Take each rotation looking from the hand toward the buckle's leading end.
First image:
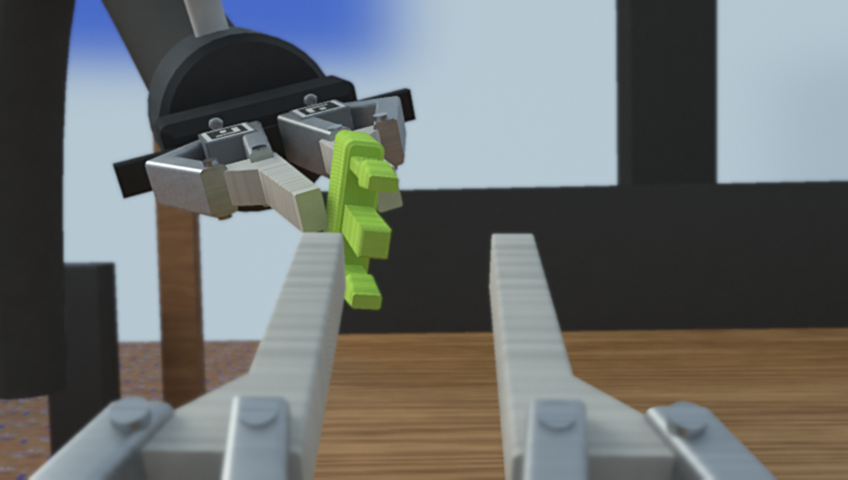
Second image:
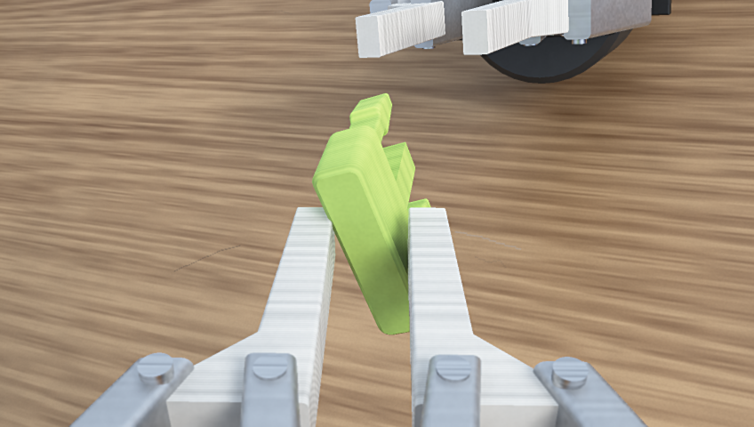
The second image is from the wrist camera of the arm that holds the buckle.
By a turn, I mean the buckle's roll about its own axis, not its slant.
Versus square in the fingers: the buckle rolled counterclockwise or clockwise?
counterclockwise
